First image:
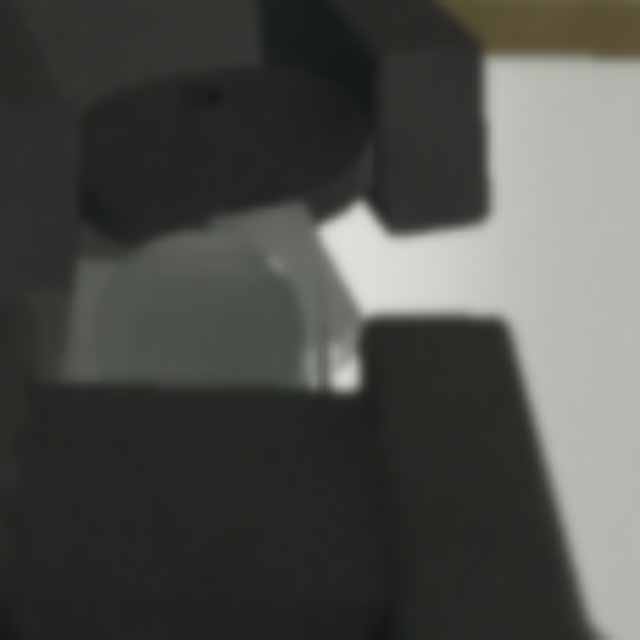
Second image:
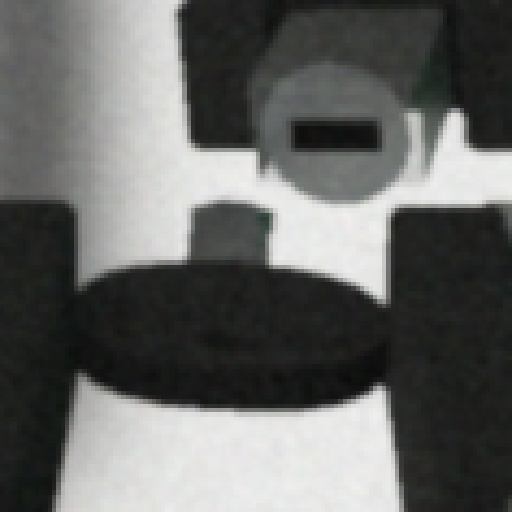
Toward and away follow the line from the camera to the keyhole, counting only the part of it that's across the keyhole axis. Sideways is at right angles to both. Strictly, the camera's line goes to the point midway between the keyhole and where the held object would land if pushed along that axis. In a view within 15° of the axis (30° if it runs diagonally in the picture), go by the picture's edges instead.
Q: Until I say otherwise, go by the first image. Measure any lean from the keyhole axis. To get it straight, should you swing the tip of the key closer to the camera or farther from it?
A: closer

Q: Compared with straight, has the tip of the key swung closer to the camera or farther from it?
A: farther

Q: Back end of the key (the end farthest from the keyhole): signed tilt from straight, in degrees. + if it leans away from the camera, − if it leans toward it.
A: -8.2°

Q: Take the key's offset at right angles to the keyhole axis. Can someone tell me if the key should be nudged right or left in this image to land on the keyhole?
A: It should be nudged left.

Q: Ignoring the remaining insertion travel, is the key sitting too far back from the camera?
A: Yes.

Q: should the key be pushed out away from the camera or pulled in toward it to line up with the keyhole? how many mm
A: pulled in toward the camera, 5 mm

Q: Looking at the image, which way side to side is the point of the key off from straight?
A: Right
